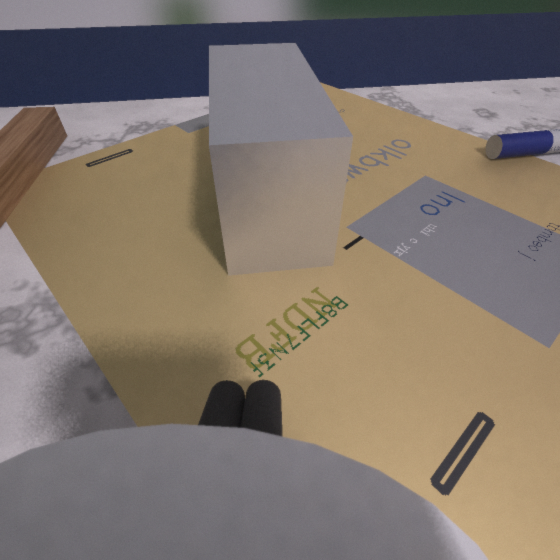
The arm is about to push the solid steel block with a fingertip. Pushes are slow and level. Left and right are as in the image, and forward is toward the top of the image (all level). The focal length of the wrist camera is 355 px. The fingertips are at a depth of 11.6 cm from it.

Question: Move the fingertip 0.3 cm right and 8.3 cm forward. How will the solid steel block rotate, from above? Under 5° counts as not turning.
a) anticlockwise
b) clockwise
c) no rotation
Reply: c

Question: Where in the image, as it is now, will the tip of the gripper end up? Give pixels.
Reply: [262, 238]

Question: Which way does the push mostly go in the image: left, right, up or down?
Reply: up

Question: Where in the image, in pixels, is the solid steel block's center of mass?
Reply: [265, 145]

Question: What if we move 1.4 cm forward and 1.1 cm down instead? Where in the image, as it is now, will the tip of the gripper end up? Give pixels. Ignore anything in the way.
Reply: [250, 380]

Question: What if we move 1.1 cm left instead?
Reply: [212, 402]
